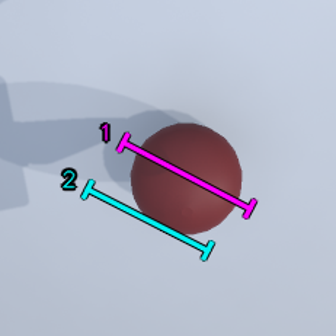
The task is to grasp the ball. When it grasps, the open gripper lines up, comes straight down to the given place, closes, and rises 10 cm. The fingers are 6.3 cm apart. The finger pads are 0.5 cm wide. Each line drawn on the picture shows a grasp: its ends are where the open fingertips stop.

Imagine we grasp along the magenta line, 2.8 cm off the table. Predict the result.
It's held firmly, and lifts cleanly.
